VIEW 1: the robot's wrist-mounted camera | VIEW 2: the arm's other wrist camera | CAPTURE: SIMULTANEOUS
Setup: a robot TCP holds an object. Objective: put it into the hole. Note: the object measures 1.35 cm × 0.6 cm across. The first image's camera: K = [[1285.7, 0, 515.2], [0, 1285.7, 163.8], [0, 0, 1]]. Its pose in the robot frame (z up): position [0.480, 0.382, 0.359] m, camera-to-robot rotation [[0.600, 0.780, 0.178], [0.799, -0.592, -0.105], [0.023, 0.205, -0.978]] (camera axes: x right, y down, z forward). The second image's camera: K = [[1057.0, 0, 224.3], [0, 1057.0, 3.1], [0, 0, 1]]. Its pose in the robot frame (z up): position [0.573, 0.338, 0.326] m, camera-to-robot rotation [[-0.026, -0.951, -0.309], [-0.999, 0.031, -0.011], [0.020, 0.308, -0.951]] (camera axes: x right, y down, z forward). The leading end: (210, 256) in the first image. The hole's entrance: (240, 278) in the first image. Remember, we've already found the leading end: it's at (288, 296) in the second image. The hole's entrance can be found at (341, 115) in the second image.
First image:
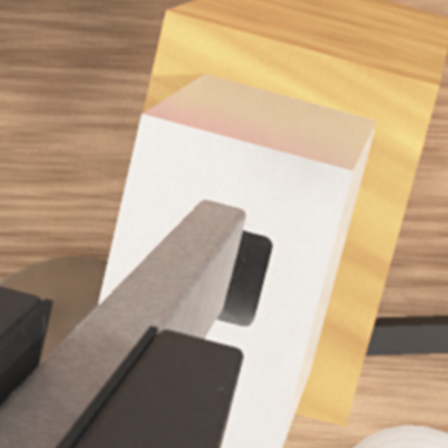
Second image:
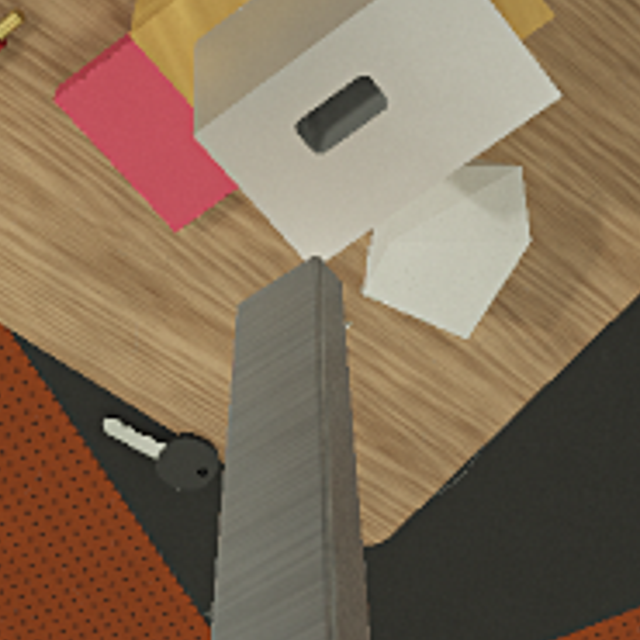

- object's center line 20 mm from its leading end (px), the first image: (180, 297)
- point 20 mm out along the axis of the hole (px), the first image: (212, 320)
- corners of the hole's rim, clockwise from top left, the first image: (227, 225), (275, 238), (252, 329), (205, 317)
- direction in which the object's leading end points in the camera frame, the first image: [-0.07, -0.14, 0.99]
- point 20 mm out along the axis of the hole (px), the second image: (359, 172)
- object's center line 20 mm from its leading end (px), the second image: (288, 402)
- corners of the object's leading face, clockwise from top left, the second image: (233, 306), (316, 253), (344, 285), (261, 337)
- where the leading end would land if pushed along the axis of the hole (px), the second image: (271, 167)
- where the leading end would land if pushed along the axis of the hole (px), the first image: (261, 189)
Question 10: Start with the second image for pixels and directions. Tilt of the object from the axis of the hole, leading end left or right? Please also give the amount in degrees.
5° right
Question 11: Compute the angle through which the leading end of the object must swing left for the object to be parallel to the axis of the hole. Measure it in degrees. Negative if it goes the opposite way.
5
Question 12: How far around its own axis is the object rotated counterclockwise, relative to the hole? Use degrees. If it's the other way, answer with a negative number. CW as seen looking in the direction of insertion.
0
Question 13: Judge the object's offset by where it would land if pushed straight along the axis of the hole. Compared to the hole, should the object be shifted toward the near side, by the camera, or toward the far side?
Toward the near side, 6.4 mm.
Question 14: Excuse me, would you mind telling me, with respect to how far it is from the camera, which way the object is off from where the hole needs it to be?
Too far from the camera
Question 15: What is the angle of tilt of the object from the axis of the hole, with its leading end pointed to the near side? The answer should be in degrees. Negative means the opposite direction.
0
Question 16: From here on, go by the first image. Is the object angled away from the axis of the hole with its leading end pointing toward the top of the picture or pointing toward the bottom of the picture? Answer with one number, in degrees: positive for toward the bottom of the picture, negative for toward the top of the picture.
4
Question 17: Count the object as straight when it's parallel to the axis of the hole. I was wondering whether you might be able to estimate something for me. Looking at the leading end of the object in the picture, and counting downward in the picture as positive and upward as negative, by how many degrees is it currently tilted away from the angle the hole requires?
+4°
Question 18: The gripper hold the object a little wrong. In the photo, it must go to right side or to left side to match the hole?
Left side
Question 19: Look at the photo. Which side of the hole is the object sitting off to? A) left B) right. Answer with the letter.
B
